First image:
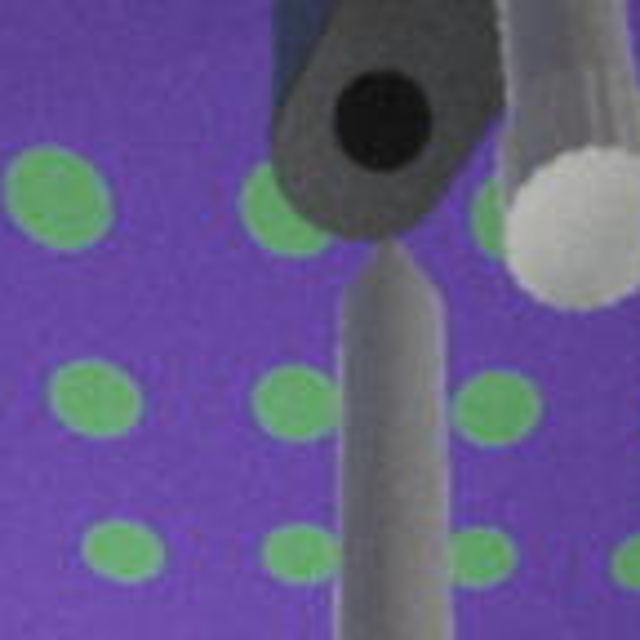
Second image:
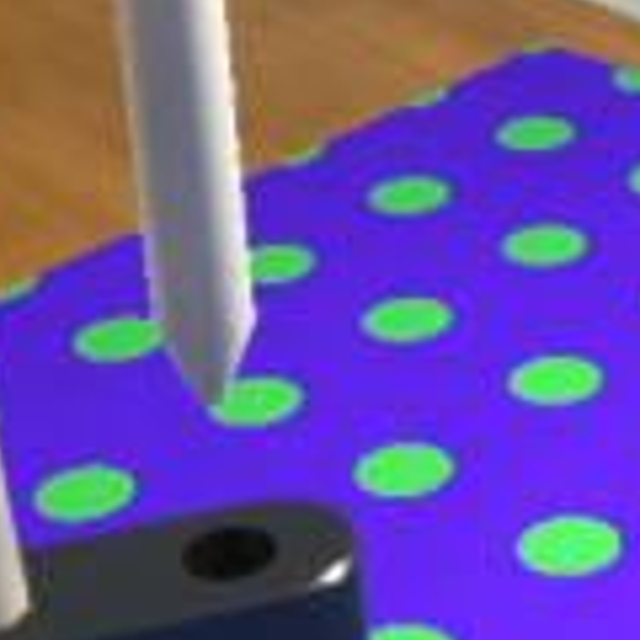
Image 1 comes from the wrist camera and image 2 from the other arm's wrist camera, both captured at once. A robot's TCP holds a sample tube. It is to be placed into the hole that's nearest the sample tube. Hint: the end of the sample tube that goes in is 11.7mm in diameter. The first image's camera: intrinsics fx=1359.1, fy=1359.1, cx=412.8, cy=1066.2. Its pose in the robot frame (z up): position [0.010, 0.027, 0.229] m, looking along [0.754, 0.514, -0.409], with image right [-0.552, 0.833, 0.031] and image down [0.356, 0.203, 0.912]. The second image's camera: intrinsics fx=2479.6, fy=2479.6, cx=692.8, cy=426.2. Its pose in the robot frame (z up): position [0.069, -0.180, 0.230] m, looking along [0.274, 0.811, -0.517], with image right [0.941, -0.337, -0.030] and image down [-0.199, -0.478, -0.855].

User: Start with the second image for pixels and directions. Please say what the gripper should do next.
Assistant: Swing the sample tube's rear end 2° to the left, pivoting on its tip. Move the sample tube 0.6 mm to the left and 1.1 mm toward the viewer. Then guide it straight in.
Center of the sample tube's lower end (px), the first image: [390, 249]
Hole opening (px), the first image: [382, 122]
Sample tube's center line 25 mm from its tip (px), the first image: [392, 411]
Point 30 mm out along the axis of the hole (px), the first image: [388, 289]
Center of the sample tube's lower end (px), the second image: [211, 400]
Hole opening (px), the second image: [229, 553]
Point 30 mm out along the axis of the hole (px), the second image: [198, 345]
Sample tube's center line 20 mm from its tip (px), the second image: [196, 253]
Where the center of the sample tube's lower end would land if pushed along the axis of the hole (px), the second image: [234, 547]
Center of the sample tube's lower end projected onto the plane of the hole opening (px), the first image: [386, 132]
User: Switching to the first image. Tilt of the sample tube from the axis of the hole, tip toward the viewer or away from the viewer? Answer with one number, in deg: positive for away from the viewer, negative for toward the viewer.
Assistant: -2
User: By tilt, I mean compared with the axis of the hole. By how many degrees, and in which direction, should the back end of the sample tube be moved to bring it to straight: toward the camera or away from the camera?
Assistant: 2°, toward the camera
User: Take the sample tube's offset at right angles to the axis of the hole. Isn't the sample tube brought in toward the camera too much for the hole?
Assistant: No
